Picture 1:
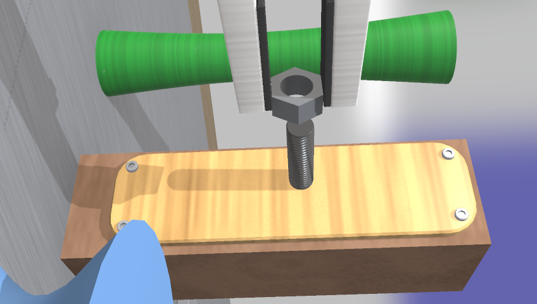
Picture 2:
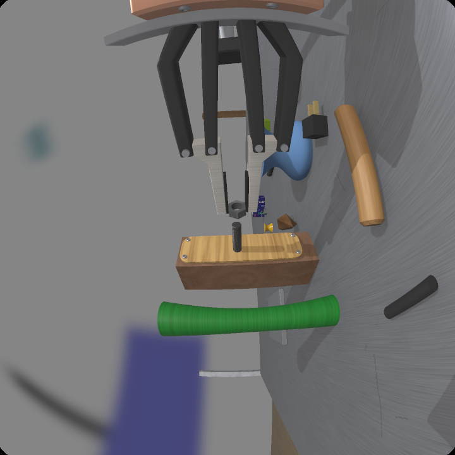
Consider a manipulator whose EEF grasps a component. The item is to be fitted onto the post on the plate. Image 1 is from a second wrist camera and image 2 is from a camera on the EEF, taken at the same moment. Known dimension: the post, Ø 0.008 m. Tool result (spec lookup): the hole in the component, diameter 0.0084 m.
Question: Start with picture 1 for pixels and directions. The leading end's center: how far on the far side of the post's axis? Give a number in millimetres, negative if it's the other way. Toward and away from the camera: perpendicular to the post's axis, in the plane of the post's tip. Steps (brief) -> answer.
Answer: Picture 1: leading end at [296, 105], post at [300, 125]
Picture 2: leading end at [237, 212], post at [236, 224]
Let g be the gap along the axis, d the offset away from picture 1's camera, and s the offset to the right in picture 1
s ≈ -0.9 mm
In picture 1 it looks 5.2 mm out along the axis: 0.59 g + 0.81 d = 5.2
In picture 2 it looks 9.1 mm out along the axis: 0.77 g - 0.64 d + 0.01 s = 9.1
Solving: g = 10.7 mm, d = -1.4 mm
So: -1.4

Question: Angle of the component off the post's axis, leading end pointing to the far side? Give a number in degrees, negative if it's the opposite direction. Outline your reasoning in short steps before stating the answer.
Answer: Leading end at [296, 105]
10 mm back along its center line: [296, 76]
If it were straight, that would be at [295, 80]
The difference has a component of 4.6 px to the far side
At about 3.1 px/mm, that's 4.6 / 3.1 = 1.5 mm
Its back end leans asin(1.5 / 10) = 9° that way, so its leading end points to the near side
So: -9

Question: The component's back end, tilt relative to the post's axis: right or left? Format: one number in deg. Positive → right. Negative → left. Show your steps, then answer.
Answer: Leading end at [296, 105]
10 mm back along its center line: [296, 76]
If it were straight, that would be at [295, 80]
The difference has a component of 1.2 px right
At about 4.04 px/mm, that's 1.2 / 4.04 = 0.3 mm
Its back end leans asin(0.3 / 10) = 2° that way, so its leading end points left
So: 2

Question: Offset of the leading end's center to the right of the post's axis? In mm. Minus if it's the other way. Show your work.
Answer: Leading end at [296, 105], post at [300, 125]
Gap along the axis ≈ 10.8 mm
Pushed straight on, it lands at [296, 129]
Its miss has a component of 3.3 px left
Scale that way ≈ 3.62 px/mm
Offset = 3.3 / 3.62 = 0.9 mm
So: -0.9
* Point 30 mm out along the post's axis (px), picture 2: [235, 192]
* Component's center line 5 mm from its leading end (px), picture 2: [236, 208]
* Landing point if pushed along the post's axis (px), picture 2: [237, 223]

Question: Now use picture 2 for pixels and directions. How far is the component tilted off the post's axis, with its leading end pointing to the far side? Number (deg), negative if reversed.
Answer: 9

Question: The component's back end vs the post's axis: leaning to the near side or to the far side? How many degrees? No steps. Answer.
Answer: Near side, 9 degrees
